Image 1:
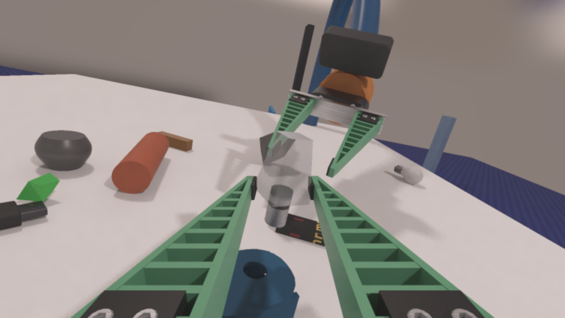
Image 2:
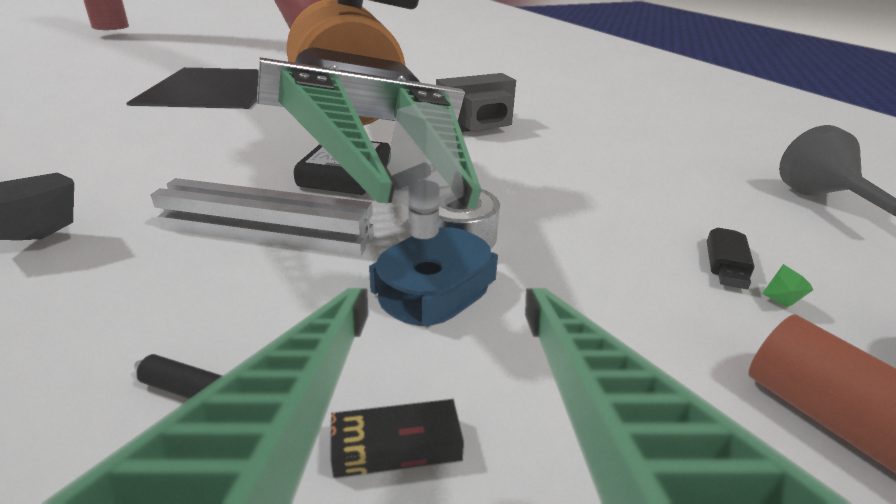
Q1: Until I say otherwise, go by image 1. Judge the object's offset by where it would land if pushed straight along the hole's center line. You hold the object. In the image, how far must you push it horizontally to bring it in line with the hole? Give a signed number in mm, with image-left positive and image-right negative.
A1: +4 mm

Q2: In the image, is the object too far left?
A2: No

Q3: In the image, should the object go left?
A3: Yes

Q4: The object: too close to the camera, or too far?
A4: Too far

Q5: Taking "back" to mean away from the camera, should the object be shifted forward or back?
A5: forward

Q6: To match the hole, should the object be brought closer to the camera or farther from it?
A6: Closer
